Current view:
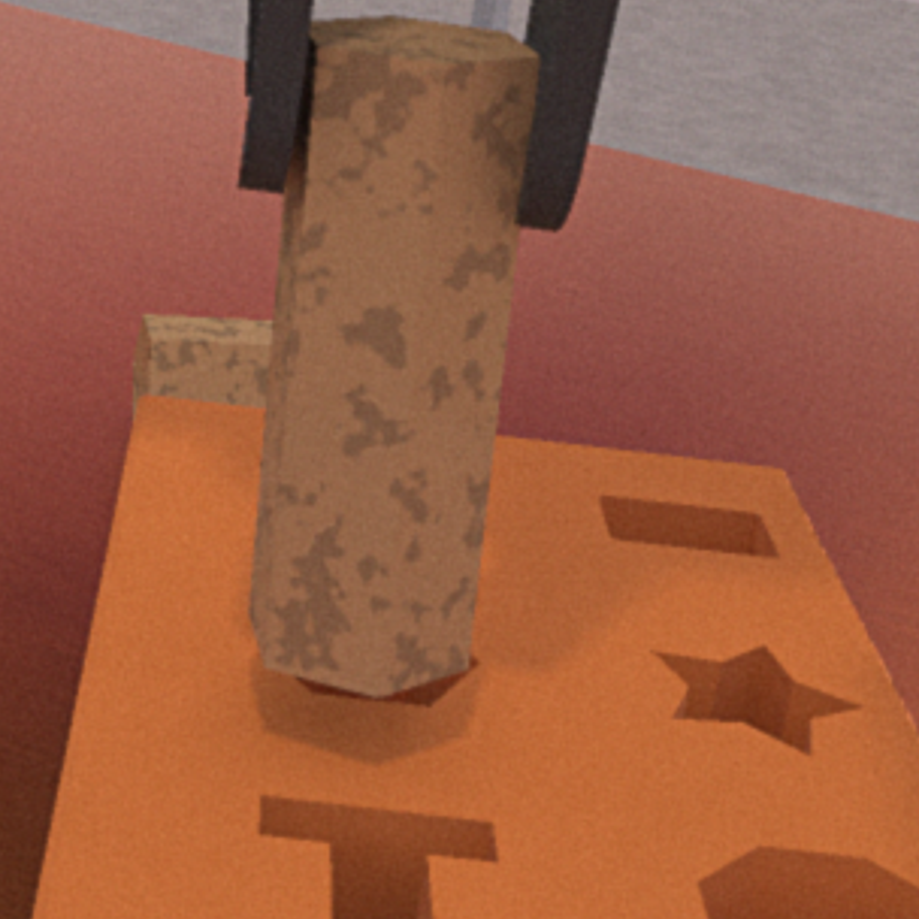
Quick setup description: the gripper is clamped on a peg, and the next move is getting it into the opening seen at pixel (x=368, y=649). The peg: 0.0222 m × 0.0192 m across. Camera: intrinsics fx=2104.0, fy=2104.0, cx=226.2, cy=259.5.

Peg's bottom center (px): (356, 640)
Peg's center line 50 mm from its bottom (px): (407, 127)
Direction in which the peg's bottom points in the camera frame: [-0.07, 0.96, 0.29]
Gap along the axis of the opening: 8 mm
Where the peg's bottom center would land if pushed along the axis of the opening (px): (344, 717)
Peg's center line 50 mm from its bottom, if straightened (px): (429, 134)

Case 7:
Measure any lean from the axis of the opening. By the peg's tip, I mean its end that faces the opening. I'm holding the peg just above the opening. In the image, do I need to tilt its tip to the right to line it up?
No

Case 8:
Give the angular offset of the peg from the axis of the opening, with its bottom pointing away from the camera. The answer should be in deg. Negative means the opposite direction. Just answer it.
-2

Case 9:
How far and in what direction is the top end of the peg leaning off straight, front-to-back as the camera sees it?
2° away from the camera

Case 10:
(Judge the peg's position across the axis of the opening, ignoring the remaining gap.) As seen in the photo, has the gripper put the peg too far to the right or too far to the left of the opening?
It has put it too far to the left.

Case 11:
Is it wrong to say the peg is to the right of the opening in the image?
Yes

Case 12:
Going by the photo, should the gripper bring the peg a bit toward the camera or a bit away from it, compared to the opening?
A bit away from the camera, 14 mm.

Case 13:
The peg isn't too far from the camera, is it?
No, it isn't.

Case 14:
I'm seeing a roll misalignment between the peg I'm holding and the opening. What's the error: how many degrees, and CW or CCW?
21° CW

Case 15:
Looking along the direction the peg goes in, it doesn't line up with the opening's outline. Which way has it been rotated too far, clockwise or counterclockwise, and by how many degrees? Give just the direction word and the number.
clockwise 21
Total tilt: 3°
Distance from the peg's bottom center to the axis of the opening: 14 mm
